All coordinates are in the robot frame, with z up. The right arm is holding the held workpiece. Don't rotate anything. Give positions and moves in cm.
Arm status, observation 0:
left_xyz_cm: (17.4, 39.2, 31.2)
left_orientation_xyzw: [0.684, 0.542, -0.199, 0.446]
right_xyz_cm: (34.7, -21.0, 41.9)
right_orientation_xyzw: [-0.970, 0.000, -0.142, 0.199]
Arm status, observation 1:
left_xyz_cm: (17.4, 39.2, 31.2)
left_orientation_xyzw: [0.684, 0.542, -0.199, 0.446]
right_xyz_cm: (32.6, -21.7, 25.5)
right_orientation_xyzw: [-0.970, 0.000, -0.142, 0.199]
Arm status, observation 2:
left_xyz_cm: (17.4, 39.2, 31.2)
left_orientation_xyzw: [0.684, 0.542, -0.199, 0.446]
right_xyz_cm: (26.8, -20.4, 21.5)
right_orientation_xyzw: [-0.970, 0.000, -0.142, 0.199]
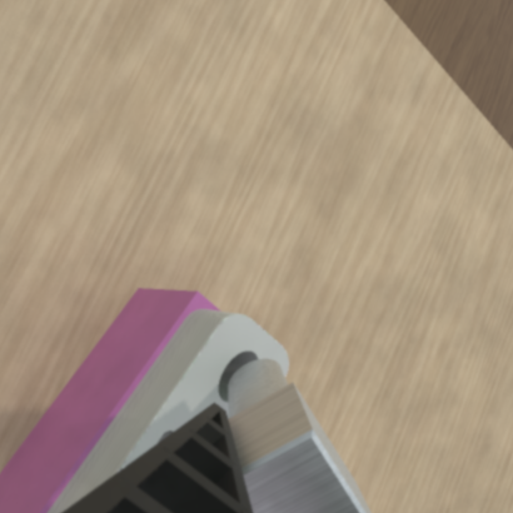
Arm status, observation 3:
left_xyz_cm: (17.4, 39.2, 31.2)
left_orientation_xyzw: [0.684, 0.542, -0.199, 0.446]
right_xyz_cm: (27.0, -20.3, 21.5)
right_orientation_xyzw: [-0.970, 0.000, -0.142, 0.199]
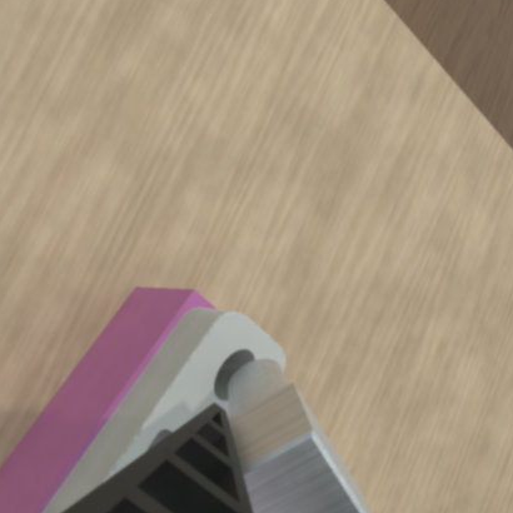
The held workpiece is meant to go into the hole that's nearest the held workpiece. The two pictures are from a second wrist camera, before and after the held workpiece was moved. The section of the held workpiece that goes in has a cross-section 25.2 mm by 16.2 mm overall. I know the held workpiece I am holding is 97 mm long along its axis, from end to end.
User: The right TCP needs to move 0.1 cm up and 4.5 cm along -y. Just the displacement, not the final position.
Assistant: (0.0, -4.5, 0.1)
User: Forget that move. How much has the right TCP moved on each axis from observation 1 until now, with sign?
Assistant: (-5.6, 1.4, -4.0)
